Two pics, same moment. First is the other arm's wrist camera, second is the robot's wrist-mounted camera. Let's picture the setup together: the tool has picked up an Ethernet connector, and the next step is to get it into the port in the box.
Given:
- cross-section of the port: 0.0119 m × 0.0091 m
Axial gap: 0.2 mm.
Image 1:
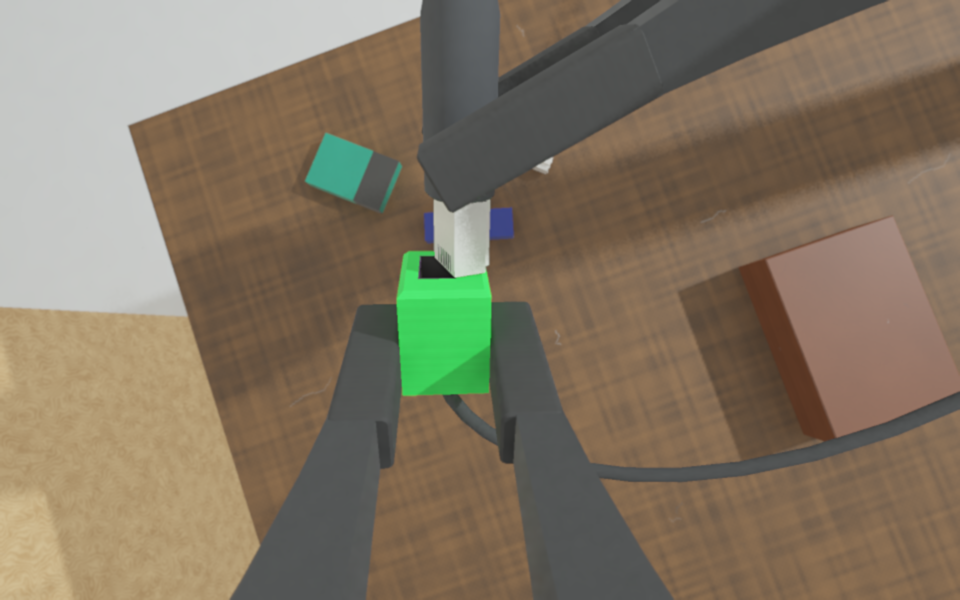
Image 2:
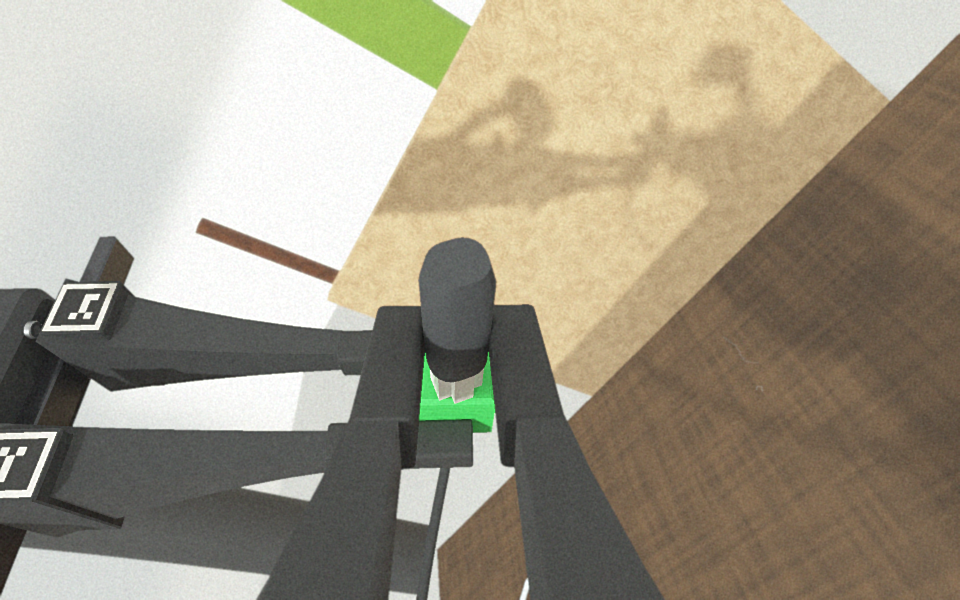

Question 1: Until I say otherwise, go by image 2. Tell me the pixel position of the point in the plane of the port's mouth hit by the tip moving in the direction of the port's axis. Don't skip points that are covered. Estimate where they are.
[456, 382]

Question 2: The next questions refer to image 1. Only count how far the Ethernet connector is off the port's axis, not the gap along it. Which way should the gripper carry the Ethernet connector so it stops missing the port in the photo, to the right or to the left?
It should carry it to the left.

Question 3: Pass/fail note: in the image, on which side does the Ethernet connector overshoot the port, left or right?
Right

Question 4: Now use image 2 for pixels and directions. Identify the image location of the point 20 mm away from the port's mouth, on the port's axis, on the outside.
[455, 328]

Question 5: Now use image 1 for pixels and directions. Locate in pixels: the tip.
[459, 265]

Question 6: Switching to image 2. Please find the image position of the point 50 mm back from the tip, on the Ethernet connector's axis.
[457, 269]

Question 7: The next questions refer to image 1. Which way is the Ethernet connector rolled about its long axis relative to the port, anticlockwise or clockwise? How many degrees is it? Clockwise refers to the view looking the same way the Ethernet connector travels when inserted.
anticlockwise, 20°

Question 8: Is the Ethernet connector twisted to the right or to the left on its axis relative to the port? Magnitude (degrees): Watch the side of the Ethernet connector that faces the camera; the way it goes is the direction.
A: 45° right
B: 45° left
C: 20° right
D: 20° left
C

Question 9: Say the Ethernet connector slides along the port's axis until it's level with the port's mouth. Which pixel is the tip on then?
[459, 266]

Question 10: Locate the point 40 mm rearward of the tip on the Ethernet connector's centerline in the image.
[459, 54]

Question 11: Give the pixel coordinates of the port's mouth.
[437, 266]

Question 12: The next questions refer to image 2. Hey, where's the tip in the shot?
[456, 382]

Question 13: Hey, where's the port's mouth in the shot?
[456, 366]

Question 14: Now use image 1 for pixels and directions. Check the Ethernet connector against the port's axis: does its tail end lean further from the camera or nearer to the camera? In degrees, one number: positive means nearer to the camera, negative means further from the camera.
-1

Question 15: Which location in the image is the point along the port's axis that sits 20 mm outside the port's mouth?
[434, 170]
